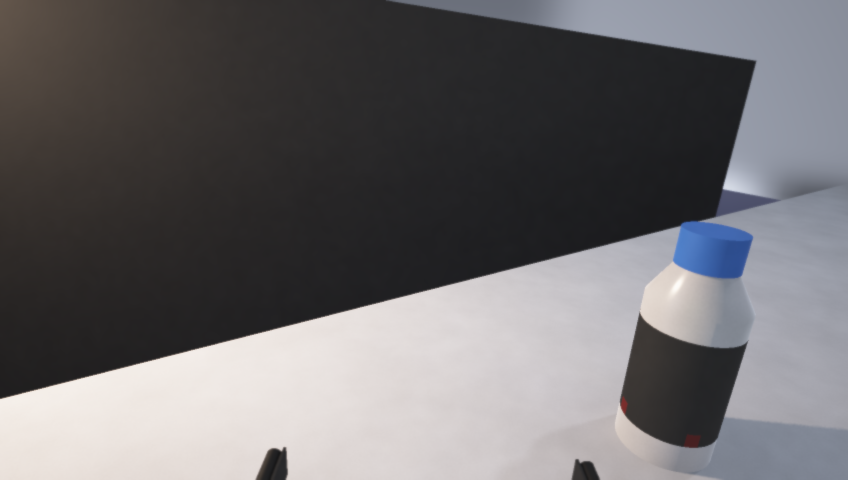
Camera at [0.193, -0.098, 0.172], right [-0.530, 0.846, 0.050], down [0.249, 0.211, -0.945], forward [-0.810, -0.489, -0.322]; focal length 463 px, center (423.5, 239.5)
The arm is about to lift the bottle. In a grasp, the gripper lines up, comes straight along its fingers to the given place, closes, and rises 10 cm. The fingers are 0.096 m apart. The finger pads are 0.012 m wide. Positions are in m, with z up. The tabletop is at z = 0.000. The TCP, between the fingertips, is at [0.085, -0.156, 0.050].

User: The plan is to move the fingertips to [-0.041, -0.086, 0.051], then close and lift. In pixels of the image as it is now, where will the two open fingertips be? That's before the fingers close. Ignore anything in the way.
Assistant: [591, 356] and [788, 365]

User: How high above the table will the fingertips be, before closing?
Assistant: 0.051 m

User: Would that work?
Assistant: Yes

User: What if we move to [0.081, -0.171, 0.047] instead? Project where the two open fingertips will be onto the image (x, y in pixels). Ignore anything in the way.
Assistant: [267, 441] and [532, 452]

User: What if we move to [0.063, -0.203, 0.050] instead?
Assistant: [249, 378] and [475, 388]

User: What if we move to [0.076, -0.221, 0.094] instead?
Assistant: [182, 283] and [429, 294]
